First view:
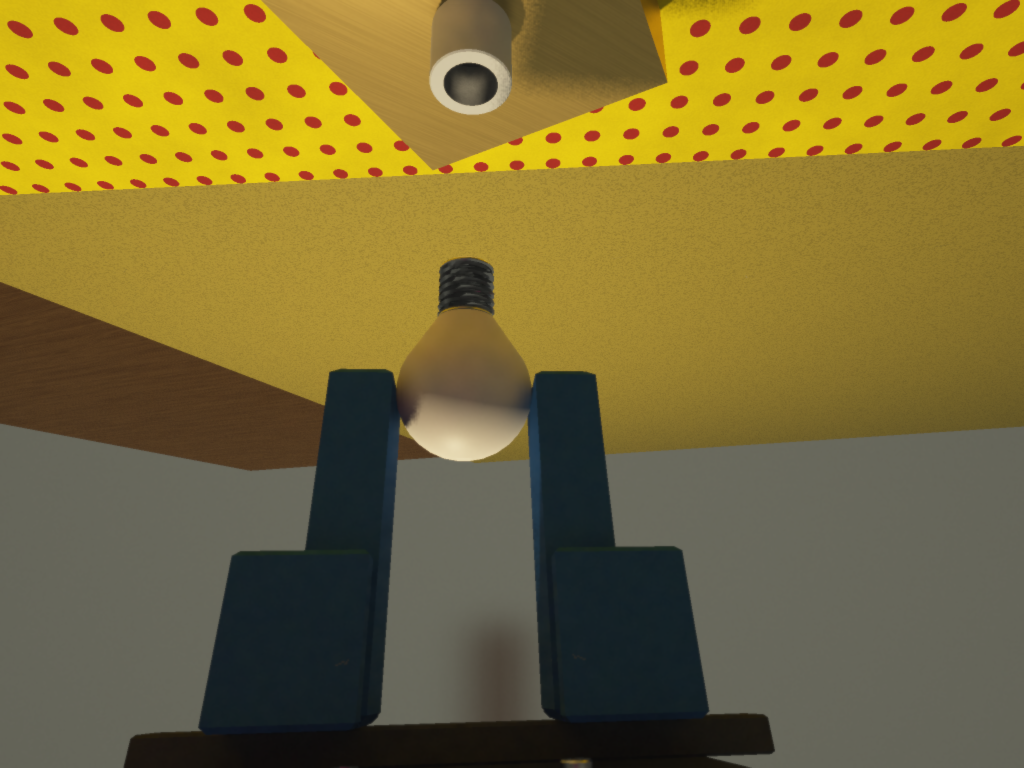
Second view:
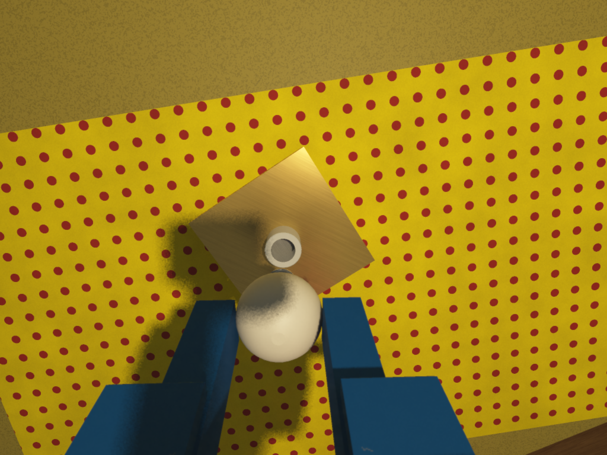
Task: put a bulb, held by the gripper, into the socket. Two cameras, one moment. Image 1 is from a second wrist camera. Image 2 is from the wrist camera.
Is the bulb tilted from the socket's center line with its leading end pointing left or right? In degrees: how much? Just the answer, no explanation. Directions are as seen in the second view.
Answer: 0°
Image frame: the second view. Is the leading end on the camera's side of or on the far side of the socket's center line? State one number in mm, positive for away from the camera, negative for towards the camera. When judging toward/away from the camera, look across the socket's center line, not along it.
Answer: -1.7
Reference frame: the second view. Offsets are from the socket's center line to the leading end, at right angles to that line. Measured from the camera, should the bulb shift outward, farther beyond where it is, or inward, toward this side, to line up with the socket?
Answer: Outward
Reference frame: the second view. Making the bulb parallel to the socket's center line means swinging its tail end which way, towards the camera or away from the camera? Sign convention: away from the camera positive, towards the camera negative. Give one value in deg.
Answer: 0
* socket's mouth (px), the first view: [470, 85]
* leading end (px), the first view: [466, 269]
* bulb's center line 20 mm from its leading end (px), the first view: [465, 344]
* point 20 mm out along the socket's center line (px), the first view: [469, 145]
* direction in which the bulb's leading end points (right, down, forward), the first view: [0.00, -0.96, 0.29]
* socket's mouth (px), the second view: [283, 250]
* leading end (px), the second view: [281, 282]
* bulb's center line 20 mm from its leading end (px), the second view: [280, 301]
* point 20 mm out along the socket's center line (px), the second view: [282, 260]
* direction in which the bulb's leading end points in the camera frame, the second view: [-0.03, -0.23, 0.97]
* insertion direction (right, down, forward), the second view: [-0.03, -0.23, 0.97]
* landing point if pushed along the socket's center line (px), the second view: [283, 247]
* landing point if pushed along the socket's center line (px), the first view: [470, 90]
